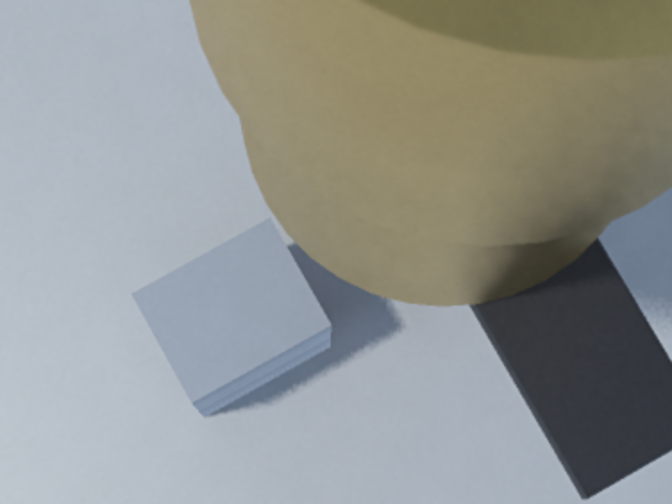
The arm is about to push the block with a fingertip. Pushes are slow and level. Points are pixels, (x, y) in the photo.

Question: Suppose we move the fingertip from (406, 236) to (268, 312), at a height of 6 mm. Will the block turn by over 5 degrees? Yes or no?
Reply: No
